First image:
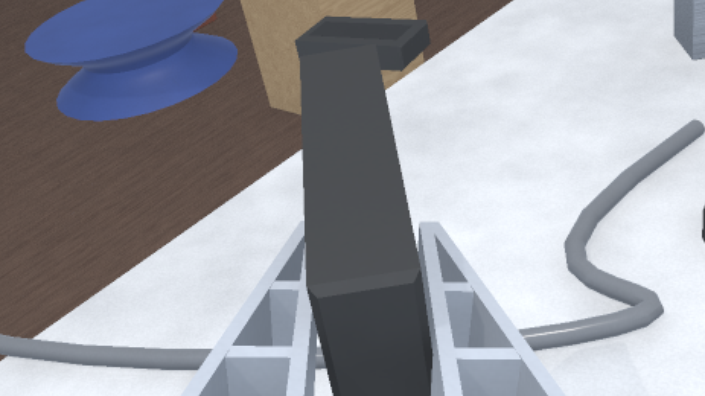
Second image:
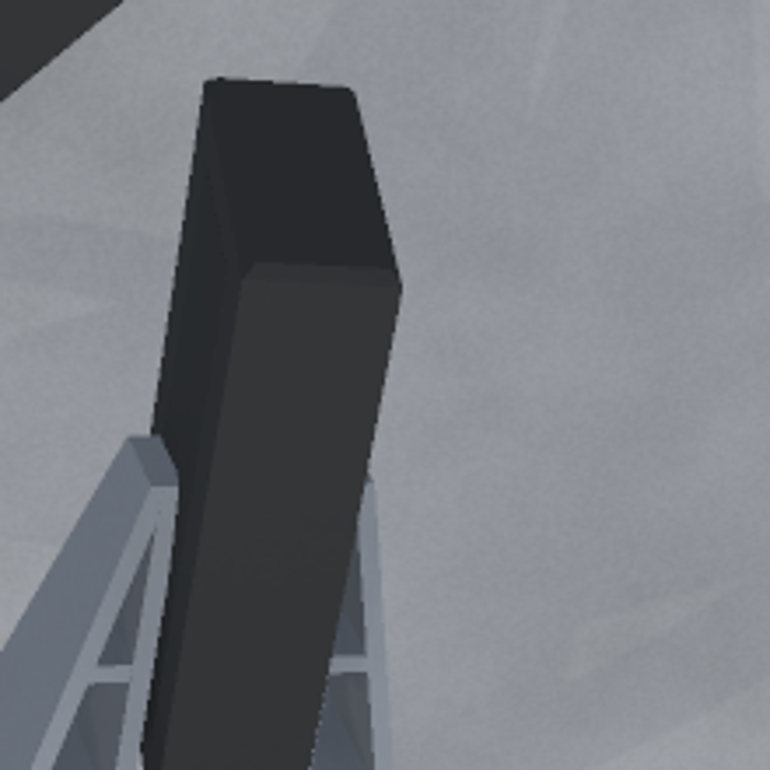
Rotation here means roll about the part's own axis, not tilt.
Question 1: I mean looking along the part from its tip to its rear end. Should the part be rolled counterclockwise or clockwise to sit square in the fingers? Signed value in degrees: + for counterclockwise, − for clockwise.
+9
